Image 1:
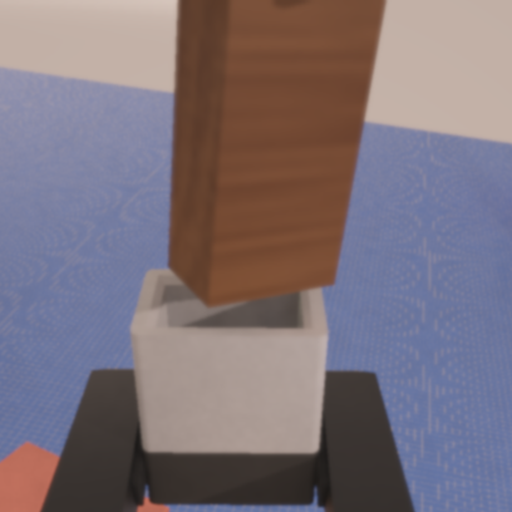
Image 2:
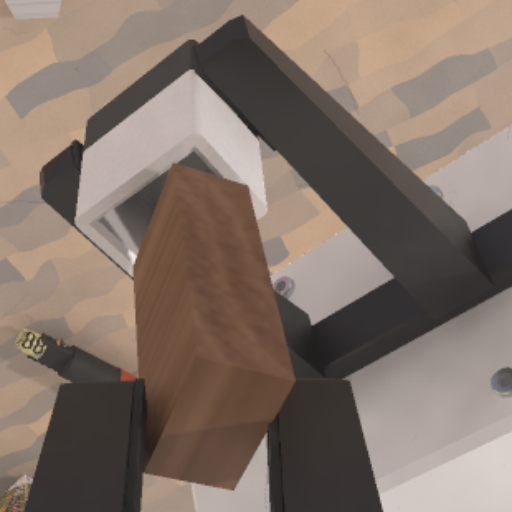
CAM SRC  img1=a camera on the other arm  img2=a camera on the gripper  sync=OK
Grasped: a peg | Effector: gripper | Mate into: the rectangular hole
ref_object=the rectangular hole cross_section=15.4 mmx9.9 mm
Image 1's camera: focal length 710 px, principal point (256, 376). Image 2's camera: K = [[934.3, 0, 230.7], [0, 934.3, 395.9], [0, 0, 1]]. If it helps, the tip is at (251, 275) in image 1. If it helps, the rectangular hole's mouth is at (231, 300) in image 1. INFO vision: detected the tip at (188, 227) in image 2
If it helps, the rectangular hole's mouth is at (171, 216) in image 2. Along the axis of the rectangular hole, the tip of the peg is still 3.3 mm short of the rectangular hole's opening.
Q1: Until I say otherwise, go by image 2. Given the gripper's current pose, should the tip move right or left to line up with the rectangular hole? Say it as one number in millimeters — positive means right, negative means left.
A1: -2.1

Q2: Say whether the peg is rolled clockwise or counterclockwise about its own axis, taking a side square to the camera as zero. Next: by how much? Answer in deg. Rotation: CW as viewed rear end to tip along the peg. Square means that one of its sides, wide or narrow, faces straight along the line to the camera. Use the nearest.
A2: 27° clockwise

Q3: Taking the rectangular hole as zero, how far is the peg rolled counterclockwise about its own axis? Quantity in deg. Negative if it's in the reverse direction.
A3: 30

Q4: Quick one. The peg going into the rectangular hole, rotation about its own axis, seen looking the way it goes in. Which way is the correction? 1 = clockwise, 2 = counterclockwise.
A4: 1

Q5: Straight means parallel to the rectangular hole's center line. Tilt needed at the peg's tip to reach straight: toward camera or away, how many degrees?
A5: Toward, 4°

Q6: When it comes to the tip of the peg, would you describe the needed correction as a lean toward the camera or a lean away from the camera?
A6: Toward

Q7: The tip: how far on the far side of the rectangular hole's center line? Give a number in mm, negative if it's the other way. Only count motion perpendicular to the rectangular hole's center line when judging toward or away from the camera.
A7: -0.8

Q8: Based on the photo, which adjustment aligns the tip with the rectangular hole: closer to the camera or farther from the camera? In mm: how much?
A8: 0.8 mm farther

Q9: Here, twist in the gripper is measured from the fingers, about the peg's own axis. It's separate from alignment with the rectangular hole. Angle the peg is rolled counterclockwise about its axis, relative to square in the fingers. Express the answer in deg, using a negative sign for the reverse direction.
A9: -22
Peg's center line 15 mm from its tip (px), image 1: (267, 129)
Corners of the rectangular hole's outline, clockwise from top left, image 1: (164, 278), (300, 279), (304, 324), (154, 323)
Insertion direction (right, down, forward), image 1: [-0.01, 0.82, 0.58]
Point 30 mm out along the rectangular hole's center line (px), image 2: (171, 390)
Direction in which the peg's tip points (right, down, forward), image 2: [-0.11, -0.66, 0.74]
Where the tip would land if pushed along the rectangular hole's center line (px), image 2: (188, 211)
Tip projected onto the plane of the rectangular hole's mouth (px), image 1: (251, 303)
